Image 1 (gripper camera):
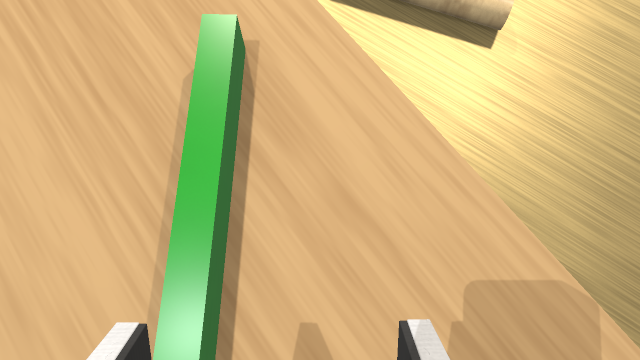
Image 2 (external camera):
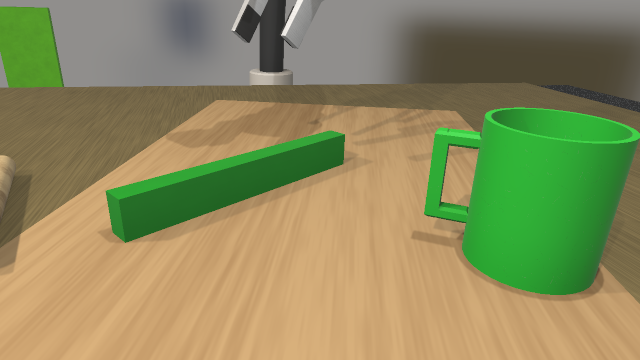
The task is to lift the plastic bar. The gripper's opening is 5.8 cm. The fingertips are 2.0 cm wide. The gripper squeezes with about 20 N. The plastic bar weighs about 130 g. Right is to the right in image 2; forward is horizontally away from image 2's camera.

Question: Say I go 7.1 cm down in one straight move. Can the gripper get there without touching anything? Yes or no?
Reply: Yes
